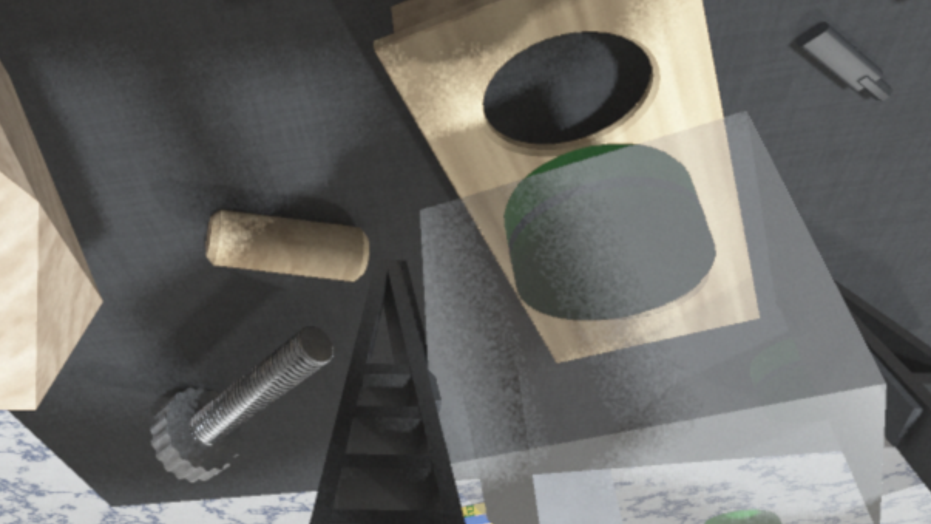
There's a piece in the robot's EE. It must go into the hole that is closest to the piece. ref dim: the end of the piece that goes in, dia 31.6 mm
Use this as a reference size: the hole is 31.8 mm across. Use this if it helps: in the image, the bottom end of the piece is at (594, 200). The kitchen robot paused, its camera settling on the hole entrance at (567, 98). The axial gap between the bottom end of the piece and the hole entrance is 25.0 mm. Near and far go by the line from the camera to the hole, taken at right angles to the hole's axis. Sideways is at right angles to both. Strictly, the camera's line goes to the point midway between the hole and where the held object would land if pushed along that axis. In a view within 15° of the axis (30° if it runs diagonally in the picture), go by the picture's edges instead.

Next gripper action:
It's lined up and straight, so push it straight in.

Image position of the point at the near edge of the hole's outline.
(551, 41)

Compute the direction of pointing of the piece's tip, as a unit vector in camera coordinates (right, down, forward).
[0.01, -0.81, 0.58]

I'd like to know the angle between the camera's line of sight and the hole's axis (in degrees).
48 degrees

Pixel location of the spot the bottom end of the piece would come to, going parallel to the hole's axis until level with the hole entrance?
(566, 98)
